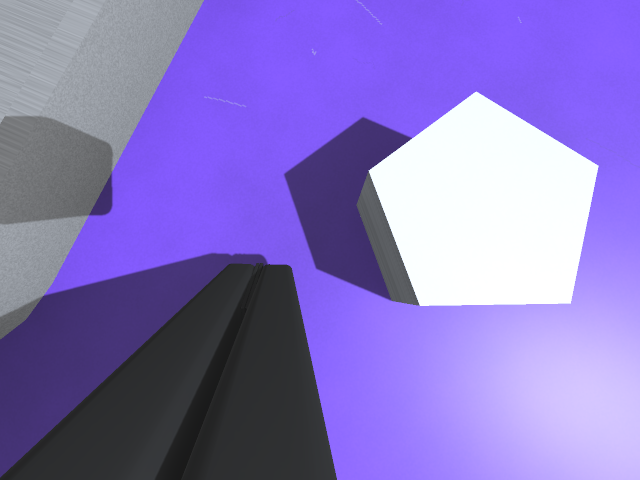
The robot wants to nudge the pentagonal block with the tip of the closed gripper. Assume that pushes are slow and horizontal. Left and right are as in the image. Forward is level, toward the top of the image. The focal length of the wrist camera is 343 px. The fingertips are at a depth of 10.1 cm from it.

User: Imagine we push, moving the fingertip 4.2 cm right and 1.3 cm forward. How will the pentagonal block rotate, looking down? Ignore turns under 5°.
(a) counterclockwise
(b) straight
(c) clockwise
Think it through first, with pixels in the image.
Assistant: The push goes from (261, 279) to (402, 235).
In the image, it goes mostly right.
The center of mass is at (458, 219). Projected to the push's height, it's at (449, 223).
The push's line passes through the center of mass.
Pushing right, through the center of mass, slides it with almost no turn.
Answer: b
